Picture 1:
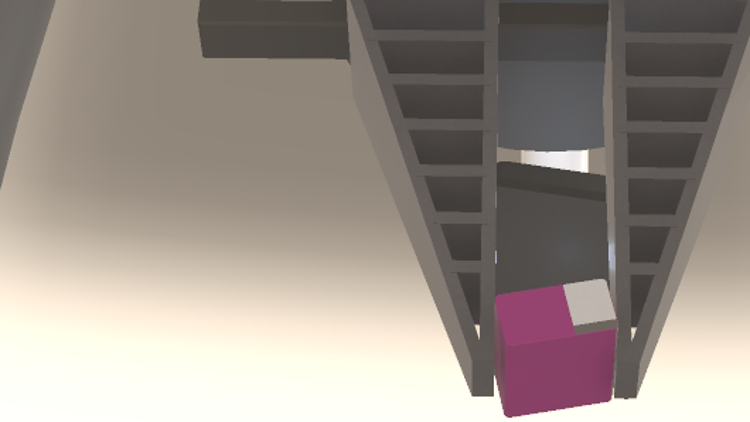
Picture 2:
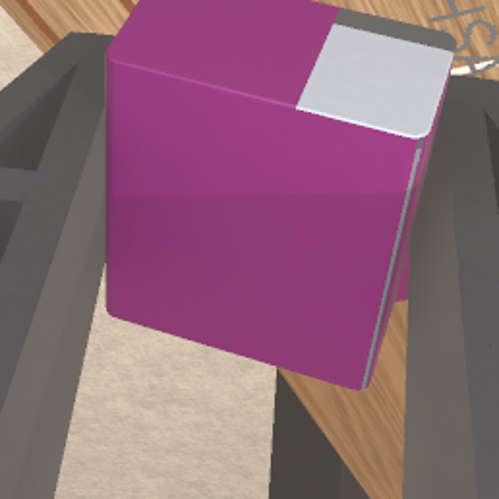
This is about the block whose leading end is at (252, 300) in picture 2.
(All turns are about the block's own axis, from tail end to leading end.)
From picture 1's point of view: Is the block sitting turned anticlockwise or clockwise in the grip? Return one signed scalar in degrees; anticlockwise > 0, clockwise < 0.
12
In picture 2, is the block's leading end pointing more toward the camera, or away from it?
away
